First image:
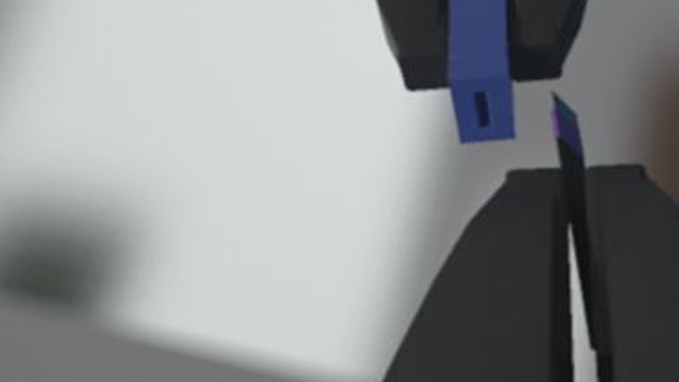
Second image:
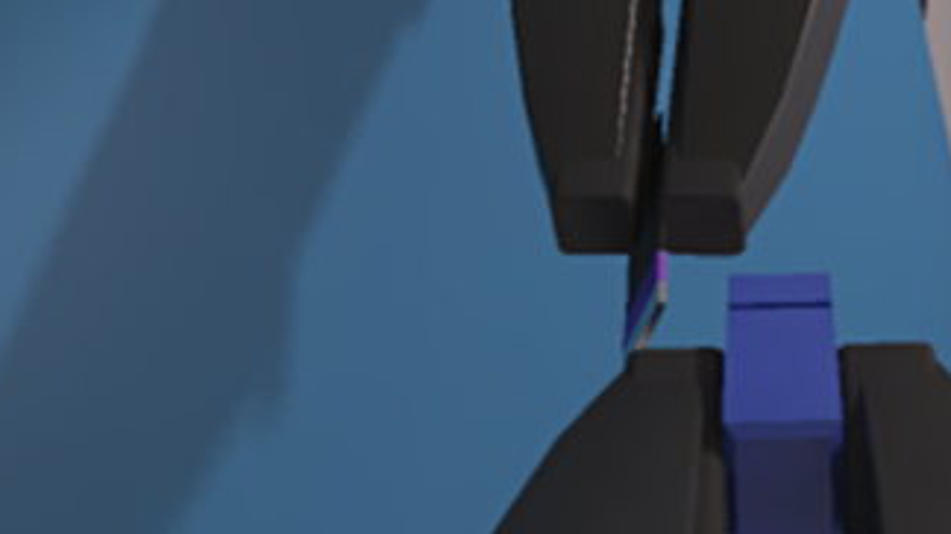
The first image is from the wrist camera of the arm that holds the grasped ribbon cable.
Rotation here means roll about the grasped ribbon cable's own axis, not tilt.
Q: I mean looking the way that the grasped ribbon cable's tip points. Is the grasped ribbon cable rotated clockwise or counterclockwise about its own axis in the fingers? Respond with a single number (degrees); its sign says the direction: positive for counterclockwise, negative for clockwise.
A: 26
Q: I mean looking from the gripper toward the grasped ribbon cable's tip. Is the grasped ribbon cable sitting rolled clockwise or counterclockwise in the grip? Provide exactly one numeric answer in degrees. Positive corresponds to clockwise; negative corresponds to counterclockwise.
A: -26
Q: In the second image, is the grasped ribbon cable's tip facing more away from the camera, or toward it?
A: toward
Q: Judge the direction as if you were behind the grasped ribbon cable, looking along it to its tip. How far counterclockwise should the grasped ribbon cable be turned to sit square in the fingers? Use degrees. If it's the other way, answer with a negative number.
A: -26
